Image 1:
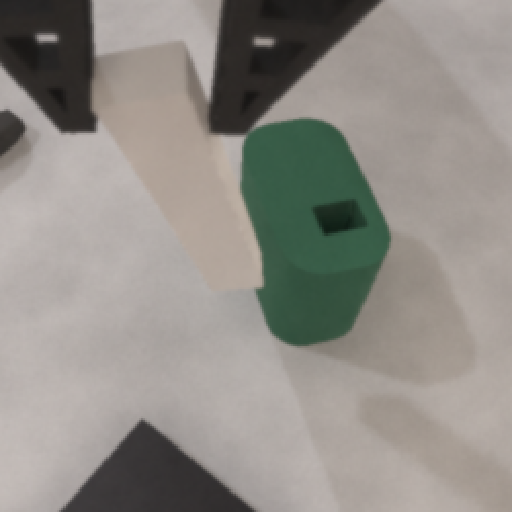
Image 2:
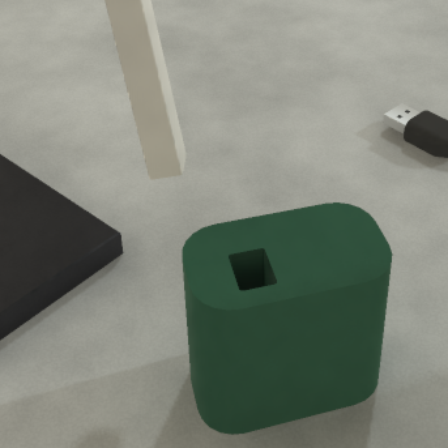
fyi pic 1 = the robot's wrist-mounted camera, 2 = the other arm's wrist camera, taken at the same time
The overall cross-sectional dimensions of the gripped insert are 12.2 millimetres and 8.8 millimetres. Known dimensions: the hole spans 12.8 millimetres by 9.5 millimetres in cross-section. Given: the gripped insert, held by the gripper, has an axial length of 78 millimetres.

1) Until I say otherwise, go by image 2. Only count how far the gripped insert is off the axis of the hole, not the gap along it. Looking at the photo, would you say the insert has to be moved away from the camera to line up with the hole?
No
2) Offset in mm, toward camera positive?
-30.1 mm
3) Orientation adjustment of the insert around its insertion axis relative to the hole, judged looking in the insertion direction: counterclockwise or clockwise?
counterclockwise
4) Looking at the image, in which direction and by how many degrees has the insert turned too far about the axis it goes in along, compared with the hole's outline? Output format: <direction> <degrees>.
clockwise 14
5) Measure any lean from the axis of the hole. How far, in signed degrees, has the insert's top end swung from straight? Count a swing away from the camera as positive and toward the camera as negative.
+12°
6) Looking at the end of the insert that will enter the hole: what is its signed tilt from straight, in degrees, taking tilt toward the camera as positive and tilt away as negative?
12°
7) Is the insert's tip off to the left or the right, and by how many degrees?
The right, 9°
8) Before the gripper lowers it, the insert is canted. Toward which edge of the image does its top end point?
Left
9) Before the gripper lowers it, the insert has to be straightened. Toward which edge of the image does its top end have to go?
Right
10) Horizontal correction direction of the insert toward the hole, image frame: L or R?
R
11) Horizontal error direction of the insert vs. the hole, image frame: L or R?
L
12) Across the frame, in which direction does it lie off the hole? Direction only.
left
